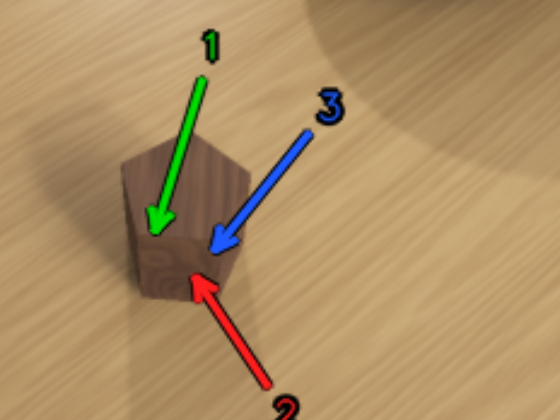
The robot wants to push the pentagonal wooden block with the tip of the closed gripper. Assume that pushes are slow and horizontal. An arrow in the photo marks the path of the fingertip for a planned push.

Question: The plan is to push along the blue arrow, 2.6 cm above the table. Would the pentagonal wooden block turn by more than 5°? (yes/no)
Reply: yes
